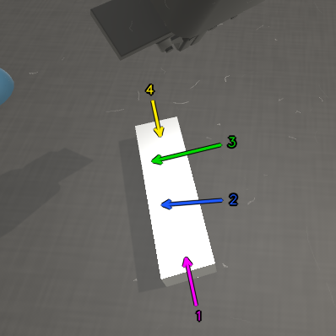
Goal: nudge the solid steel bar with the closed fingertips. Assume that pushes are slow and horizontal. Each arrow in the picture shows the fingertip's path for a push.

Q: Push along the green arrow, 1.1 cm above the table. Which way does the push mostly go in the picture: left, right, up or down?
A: left

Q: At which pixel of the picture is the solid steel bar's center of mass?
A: (172, 192)

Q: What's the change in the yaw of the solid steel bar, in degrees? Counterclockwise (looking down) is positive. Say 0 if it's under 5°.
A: 30
